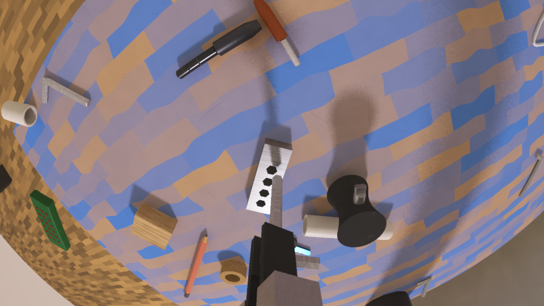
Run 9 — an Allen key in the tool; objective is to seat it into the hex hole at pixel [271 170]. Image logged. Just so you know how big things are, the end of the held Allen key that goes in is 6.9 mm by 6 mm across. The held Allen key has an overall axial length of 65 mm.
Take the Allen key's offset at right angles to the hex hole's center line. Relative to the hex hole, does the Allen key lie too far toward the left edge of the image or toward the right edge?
It lies too far toward the right edge.
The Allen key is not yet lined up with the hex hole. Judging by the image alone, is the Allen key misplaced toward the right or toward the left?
Toward the right
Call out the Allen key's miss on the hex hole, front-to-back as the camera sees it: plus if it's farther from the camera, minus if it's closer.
+2 mm
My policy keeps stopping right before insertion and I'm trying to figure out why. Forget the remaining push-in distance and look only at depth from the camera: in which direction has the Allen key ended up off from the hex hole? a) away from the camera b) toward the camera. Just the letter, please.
a
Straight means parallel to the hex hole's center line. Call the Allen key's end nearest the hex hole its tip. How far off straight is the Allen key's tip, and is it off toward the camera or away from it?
4°, toward the camera
